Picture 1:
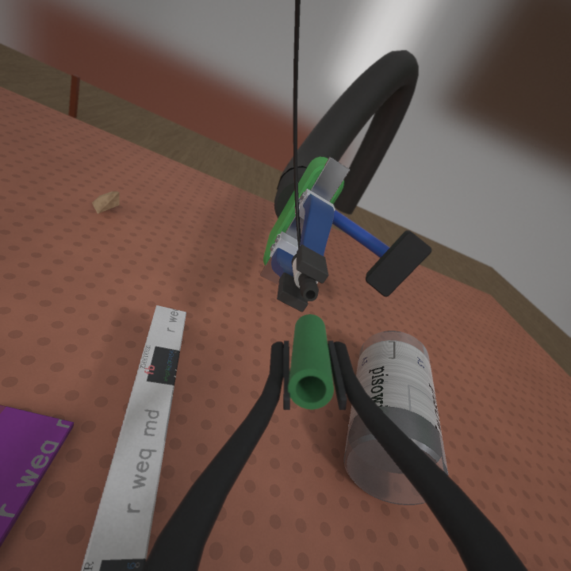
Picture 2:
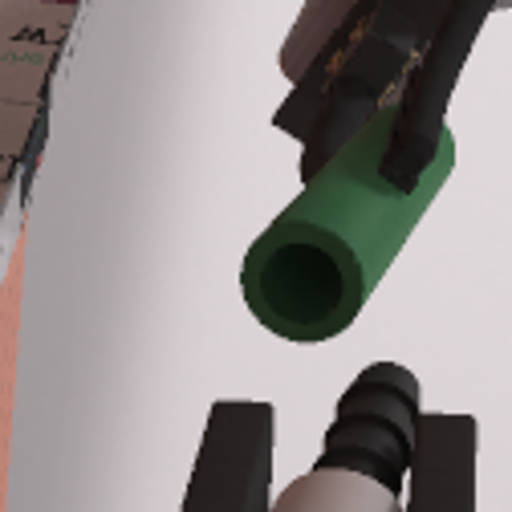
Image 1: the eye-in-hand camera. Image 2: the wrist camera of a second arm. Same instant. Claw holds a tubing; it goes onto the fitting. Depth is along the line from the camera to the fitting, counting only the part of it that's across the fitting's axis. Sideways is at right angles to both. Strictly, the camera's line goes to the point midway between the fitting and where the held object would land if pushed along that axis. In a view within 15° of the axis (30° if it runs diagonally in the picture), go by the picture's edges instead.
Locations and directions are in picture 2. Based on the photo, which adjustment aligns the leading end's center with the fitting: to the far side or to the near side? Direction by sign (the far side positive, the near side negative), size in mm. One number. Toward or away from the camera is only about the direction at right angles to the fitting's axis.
2.4

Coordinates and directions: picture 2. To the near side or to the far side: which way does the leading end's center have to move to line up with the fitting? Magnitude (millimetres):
2.4 mm to the far side

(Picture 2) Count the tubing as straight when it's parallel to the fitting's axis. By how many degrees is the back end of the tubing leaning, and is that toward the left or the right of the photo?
5°, toward the right.

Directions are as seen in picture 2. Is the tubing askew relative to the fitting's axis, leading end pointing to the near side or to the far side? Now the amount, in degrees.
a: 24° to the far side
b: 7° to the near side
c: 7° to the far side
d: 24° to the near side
b

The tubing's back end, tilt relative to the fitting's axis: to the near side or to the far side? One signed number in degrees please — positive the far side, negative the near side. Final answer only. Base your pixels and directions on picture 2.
7
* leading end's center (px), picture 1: [310, 328]
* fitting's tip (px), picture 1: [310, 294]
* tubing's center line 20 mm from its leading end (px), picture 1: [310, 347]
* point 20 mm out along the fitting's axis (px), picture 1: [315, 313]
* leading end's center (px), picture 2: [301, 283]
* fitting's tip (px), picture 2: [387, 390]
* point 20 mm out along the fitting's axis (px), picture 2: [422, 291]
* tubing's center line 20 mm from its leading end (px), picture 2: [350, 221]
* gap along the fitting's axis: 8.6 mm
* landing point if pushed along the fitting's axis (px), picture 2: [280, 326]
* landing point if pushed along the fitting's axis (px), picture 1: [308, 319]
